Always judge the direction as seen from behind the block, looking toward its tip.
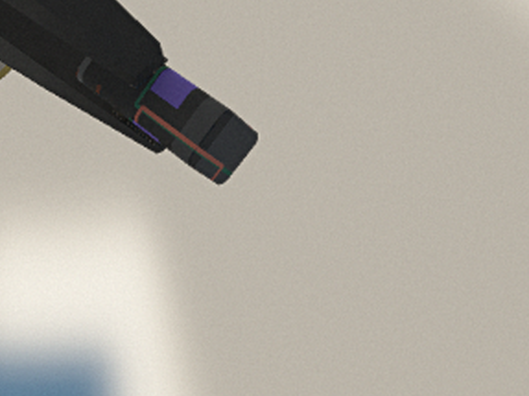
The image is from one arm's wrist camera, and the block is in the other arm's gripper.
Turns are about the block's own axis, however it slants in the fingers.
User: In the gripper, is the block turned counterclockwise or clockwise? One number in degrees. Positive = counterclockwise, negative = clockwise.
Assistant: -21

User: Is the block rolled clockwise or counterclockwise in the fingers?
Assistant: Clockwise
